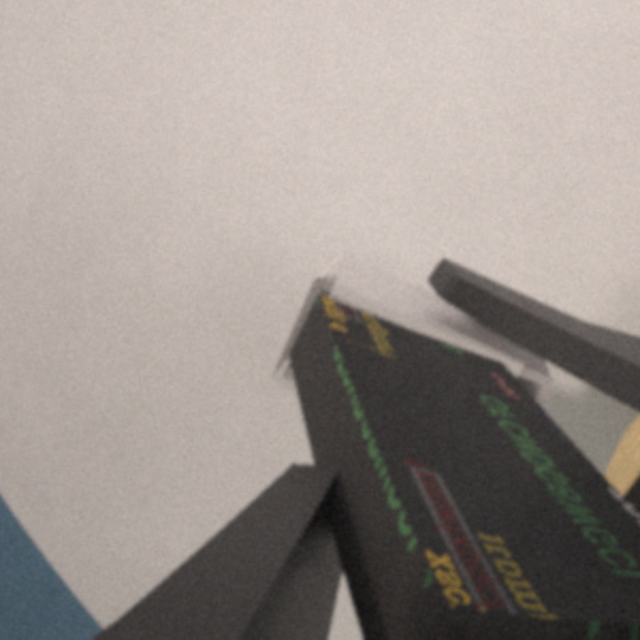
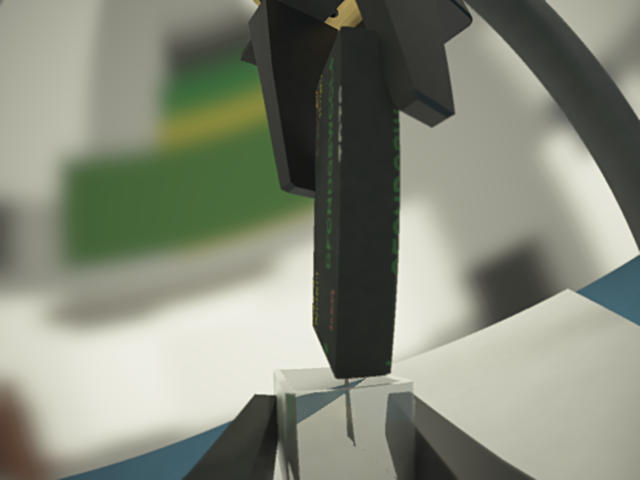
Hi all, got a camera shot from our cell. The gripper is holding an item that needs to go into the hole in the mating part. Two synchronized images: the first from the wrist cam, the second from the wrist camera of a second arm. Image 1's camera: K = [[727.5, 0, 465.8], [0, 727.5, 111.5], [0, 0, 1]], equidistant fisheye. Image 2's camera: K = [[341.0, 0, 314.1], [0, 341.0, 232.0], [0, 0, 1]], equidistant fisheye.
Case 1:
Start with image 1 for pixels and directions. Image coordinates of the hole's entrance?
(411, 384)
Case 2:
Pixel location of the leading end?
(398, 357)
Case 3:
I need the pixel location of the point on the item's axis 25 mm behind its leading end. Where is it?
(436, 425)
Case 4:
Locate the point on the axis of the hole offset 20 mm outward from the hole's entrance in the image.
(402, 424)
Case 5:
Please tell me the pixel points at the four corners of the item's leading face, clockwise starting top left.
(319, 297), (494, 362), (469, 409), (294, 349)
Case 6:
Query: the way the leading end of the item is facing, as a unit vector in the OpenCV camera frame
[-0.31, -0.11, 0.94]
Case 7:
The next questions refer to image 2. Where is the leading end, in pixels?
(344, 348)
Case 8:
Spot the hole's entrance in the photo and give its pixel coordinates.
(326, 375)
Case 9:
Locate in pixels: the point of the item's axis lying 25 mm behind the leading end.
(347, 255)
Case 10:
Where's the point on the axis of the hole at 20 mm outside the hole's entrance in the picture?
(322, 296)
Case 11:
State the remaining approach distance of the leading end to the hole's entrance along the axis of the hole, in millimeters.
6.3 mm
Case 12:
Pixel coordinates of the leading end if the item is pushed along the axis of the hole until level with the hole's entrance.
(345, 372)
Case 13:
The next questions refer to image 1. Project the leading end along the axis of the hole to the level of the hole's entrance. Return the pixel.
(401, 347)
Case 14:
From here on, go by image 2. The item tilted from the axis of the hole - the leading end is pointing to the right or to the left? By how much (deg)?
4.6° left
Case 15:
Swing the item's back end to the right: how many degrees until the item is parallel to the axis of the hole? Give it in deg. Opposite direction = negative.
-4.6
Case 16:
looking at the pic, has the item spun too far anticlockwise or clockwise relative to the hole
clockwise
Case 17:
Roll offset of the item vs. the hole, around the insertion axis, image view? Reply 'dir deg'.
cw 1.9
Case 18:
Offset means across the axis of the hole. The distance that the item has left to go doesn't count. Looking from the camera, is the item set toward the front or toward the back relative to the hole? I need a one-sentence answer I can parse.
It is set toward the back.
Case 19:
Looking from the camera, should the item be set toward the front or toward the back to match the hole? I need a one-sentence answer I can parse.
It should be set toward the front.
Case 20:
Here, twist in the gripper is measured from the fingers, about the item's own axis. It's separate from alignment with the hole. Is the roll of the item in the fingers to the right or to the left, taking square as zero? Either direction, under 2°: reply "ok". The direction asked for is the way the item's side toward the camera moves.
Left
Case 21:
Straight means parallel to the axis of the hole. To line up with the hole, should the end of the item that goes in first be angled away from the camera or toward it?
toward
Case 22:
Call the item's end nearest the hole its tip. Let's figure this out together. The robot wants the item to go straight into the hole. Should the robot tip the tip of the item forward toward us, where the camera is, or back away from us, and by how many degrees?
Forward toward us, 19.3 degrees.
